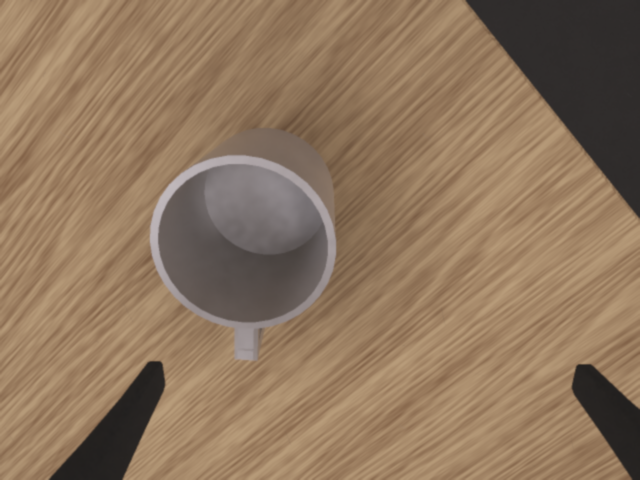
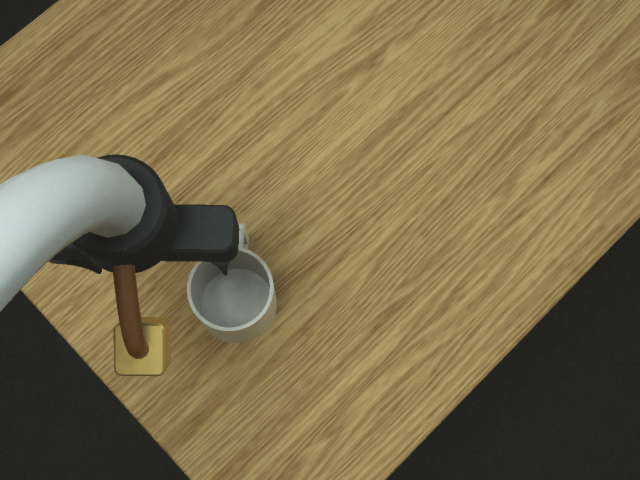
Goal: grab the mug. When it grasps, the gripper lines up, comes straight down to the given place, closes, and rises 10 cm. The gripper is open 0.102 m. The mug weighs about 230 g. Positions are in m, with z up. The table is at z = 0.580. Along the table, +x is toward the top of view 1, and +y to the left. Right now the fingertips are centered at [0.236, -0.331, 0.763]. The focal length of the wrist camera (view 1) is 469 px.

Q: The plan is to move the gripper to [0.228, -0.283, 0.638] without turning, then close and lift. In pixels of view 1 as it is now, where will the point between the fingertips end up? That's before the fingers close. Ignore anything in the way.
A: [253, 233]

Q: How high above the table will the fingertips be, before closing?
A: 0.058 m

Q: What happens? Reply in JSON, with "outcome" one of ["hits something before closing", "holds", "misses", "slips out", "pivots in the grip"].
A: {"outcome": "holds"}

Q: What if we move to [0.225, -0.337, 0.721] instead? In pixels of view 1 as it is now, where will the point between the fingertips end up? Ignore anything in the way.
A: [374, 327]

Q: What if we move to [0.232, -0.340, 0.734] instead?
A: [388, 329]

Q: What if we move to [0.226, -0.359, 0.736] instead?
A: [448, 348]

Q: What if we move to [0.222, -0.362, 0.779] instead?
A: [506, 472]

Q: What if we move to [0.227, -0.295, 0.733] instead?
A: [244, 339]

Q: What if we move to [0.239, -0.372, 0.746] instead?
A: [507, 330]

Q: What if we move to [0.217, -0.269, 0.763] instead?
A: [129, 433]

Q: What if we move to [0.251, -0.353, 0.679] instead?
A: [405, 215]
